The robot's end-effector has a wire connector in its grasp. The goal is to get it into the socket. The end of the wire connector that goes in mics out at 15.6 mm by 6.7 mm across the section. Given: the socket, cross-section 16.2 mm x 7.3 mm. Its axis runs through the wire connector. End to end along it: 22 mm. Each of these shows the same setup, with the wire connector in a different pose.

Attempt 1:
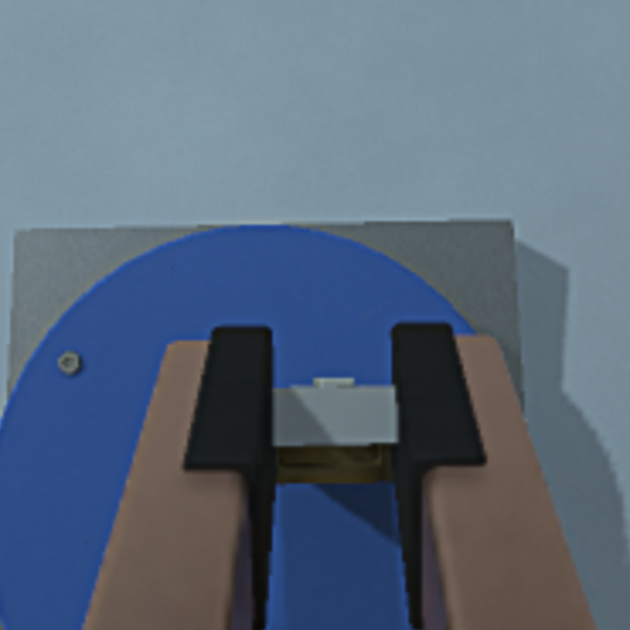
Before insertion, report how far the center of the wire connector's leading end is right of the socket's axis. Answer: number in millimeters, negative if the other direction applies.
-0.7
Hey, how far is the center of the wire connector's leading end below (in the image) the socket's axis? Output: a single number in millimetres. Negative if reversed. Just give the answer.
-5.6
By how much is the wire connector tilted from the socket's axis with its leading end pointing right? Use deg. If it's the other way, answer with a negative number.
-5
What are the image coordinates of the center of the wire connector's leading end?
[324, 409]
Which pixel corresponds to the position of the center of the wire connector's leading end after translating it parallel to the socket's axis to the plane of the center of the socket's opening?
[324, 406]
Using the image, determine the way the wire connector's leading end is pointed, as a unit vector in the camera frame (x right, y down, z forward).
[-0.08, 0.24, 0.97]

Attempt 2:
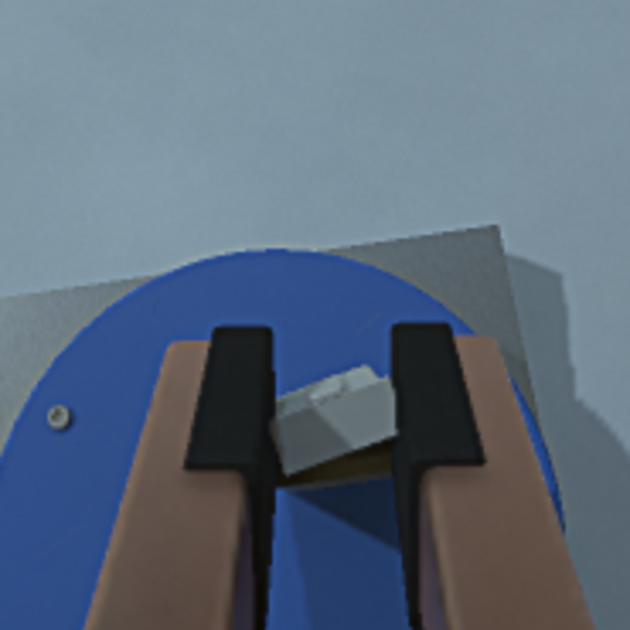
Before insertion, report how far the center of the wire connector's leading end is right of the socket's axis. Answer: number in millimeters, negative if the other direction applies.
-0.9
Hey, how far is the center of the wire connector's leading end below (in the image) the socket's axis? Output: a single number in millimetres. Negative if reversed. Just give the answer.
-4.9
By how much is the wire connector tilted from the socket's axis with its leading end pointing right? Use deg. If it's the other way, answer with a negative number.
-5
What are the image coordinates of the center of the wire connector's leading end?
[328, 402]
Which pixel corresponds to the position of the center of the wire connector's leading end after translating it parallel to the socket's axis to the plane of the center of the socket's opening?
[328, 403]
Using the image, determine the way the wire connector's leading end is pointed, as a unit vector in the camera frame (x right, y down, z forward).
[-0.05, 0.13, 0.99]

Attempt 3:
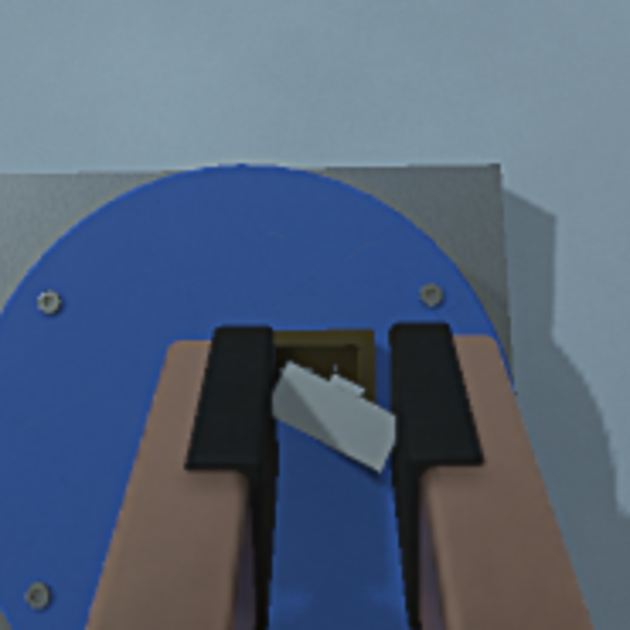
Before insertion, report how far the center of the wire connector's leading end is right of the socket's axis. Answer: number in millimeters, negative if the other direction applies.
+3.9
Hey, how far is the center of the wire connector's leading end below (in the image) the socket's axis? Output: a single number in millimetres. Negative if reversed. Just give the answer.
+5.8
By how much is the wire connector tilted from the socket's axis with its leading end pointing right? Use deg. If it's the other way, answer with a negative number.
0
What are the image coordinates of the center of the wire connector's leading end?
[333, 409]
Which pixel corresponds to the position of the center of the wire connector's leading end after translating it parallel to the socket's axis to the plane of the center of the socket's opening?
[333, 408]
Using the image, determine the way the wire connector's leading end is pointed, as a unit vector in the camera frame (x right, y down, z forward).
[0.01, 0.24, 0.97]

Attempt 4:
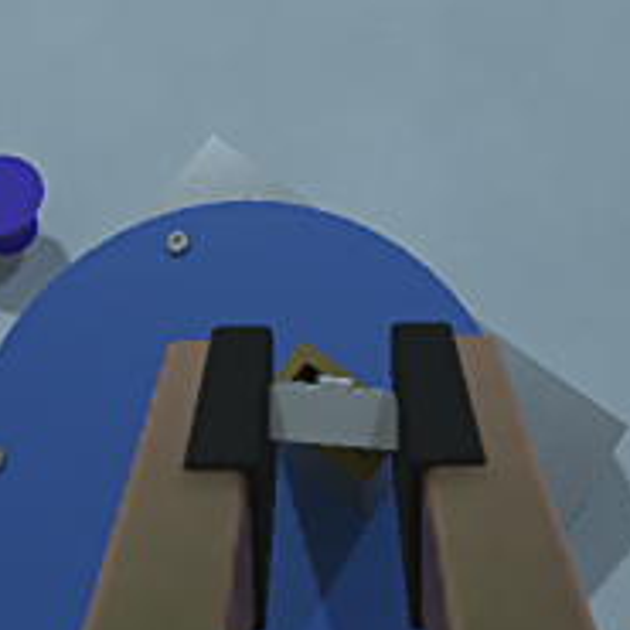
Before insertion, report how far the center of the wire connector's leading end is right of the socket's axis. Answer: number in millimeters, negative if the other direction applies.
0.0
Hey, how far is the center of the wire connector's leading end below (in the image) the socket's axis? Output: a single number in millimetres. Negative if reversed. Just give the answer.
-0.1
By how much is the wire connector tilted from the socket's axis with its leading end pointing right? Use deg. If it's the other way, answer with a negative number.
-1
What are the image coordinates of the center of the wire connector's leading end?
[333, 409]
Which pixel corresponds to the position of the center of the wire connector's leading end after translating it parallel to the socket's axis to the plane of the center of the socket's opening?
[333, 410]
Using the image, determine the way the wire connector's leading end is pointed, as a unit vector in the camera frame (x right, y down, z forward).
[0.01, 0.24, 0.97]

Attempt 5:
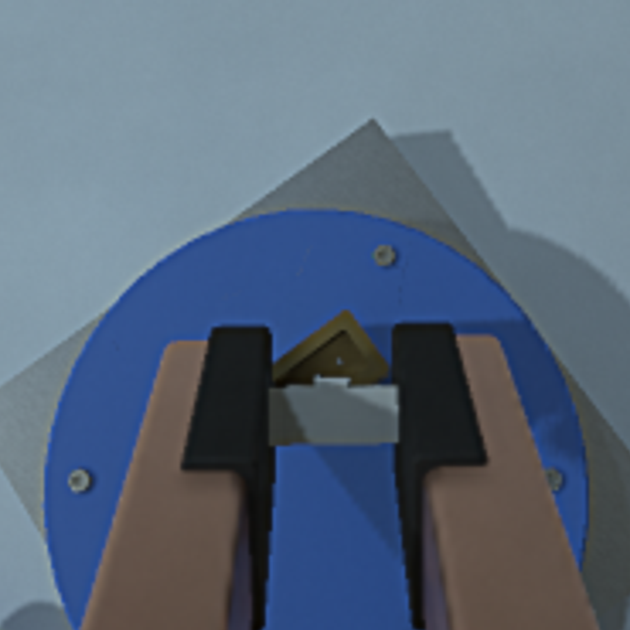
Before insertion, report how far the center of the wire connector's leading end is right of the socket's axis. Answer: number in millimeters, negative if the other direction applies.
+3.2
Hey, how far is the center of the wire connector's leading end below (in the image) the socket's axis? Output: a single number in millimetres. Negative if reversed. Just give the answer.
+5.0
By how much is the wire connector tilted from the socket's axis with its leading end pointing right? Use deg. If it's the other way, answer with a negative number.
-3
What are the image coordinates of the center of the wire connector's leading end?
[333, 409]
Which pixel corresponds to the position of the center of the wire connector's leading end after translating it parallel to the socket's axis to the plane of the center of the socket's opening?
[336, 408]
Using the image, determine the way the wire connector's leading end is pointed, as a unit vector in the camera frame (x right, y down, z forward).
[0.01, 0.24, 0.97]

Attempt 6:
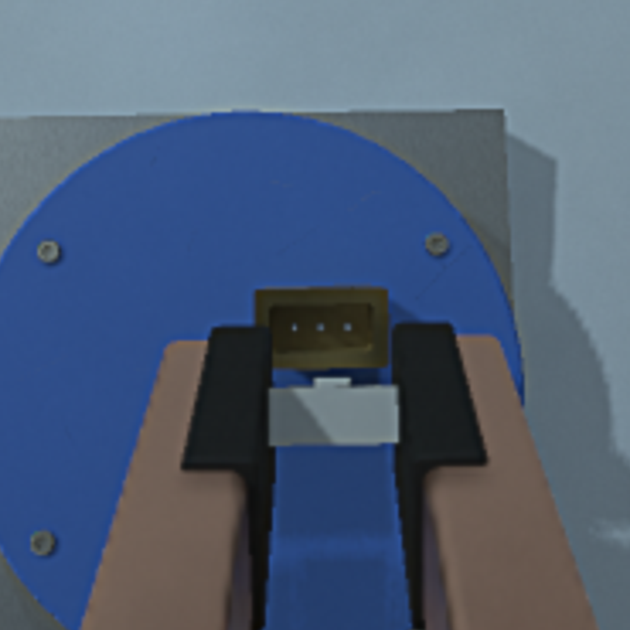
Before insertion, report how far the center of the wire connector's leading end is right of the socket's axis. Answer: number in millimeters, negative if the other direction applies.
+1.8
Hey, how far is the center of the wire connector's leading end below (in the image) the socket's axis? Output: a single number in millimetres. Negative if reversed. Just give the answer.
+12.1
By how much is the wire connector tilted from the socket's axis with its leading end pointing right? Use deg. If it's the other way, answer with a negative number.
+2
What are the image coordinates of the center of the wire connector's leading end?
[333, 409]
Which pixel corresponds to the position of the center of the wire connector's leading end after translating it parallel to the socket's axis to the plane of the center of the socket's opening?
[333, 408]
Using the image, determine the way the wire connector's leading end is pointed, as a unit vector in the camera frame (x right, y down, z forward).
[0.01, 0.24, 0.97]
